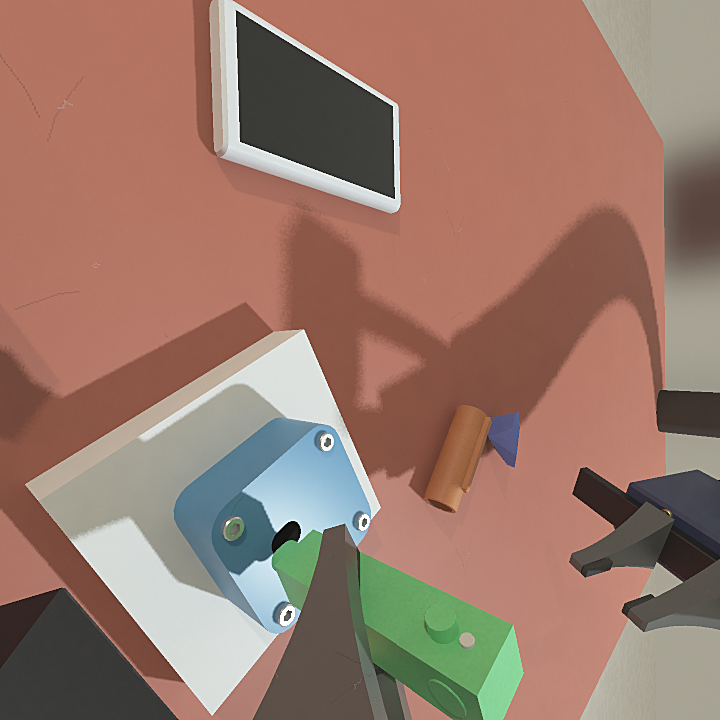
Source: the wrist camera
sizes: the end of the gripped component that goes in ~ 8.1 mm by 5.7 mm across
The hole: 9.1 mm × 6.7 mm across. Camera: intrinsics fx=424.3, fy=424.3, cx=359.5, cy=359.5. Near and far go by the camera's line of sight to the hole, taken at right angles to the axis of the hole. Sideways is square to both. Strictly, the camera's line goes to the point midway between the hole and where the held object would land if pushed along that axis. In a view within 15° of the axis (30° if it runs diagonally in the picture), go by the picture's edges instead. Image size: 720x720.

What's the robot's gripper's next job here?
Turn the gripped component 5.3° counterclockwise, as seen from its tail end. Move the gripped component 3.6 mm toward the top of the picture and 1.4 mm to the far side. Then guide it straight in.
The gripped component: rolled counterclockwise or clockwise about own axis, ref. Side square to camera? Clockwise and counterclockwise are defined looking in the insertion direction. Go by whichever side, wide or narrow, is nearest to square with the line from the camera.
Clockwise
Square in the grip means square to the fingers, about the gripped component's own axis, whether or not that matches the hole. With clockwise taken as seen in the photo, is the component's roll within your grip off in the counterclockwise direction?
No
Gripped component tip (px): [284, 554]
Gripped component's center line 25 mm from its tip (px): [356, 597]
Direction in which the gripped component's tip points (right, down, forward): [-0.72, -0.03, 0.70]
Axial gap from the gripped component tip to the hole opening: 3.4 mm
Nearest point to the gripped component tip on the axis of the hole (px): [294, 542]
